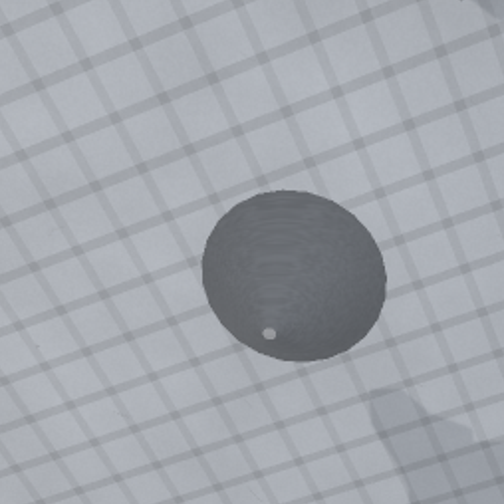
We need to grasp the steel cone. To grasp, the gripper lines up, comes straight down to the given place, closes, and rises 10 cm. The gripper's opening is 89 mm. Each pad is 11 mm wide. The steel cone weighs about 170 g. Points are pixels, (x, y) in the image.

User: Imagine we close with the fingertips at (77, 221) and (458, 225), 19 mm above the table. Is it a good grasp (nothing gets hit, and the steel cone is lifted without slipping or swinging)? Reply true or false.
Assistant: false
